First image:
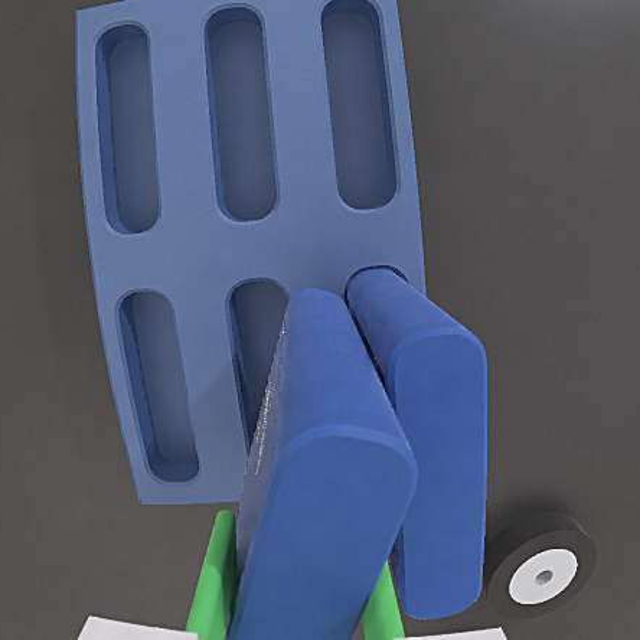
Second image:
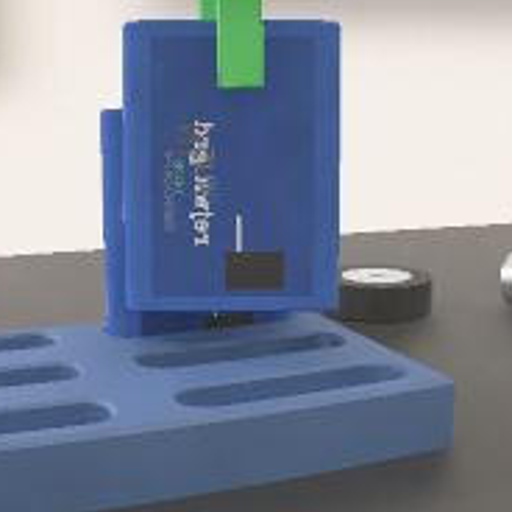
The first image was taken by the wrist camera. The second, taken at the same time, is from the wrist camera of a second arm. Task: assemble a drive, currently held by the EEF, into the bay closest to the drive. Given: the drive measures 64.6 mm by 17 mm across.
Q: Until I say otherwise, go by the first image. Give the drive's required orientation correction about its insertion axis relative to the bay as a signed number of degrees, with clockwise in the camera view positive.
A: -20°
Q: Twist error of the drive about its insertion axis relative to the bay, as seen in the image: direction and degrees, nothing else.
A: clockwise 20°
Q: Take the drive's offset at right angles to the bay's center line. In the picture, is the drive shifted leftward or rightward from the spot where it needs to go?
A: It's shifted rightward.
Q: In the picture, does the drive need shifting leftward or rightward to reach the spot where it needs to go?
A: It needs shifting leftward.
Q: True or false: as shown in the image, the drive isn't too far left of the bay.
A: True
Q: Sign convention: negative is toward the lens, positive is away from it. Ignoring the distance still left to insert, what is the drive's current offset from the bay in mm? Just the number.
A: -1.8
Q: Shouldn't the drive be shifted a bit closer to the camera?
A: No
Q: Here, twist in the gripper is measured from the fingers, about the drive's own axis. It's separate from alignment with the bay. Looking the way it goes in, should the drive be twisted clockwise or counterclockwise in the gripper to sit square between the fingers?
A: It should be twisted counterclockwise in the gripper.
